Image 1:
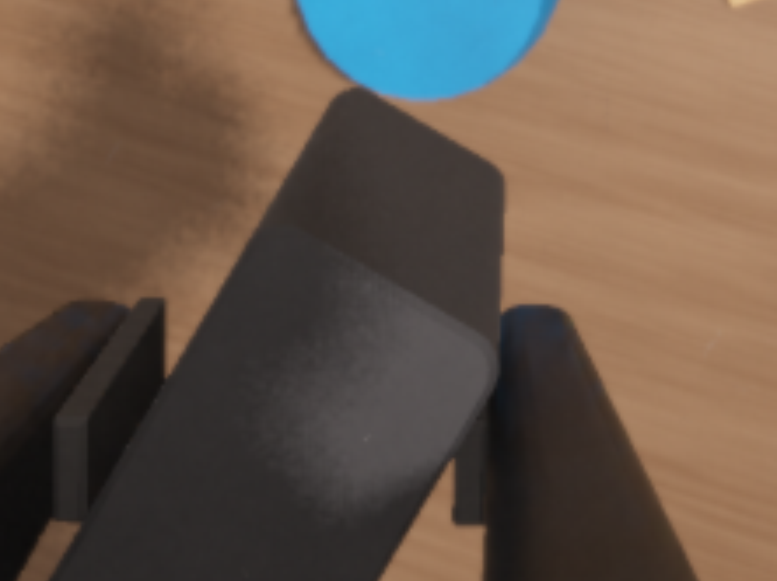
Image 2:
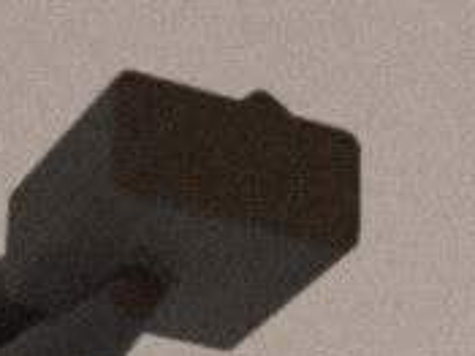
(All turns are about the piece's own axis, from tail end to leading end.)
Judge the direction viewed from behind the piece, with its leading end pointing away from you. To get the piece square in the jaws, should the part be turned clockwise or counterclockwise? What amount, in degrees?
Counterclockwise, 30°

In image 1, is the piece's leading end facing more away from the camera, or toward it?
Away

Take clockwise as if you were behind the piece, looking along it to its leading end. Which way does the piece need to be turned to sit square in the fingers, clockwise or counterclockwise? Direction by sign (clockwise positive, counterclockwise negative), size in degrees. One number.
-30
